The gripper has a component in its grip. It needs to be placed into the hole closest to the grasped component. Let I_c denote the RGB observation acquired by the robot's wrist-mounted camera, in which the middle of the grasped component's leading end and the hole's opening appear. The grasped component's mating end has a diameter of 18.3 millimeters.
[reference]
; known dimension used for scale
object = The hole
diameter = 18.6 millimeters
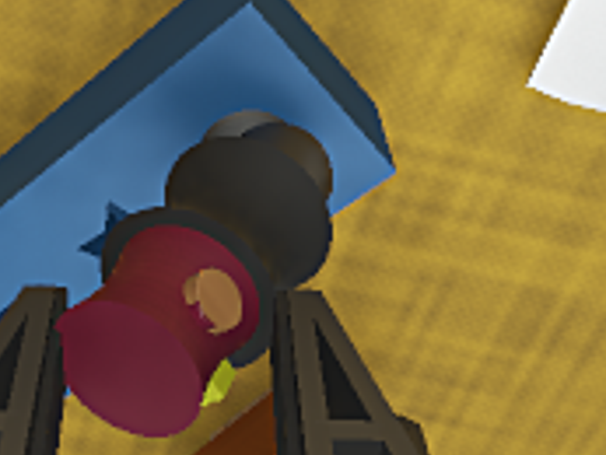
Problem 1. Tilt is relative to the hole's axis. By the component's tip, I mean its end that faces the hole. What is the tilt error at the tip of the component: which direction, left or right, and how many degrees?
Right, 24.6°
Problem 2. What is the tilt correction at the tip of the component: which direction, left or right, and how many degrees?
Left, 24.6°
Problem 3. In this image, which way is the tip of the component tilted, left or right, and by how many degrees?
Right, 24.6 degrees
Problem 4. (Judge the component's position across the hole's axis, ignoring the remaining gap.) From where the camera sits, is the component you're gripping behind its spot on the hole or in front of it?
In front
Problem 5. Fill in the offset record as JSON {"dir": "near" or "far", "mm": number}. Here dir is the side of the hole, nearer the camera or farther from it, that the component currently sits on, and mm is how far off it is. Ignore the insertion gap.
{"dir": "near", "mm": 2.6}
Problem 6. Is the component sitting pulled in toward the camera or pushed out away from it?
Pulled in toward the camera, 2.6 mm.
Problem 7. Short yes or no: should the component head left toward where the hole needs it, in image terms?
Yes
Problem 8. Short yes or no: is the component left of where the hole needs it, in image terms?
No
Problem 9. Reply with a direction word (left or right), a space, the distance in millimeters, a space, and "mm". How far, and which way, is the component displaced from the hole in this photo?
right 6.3 mm
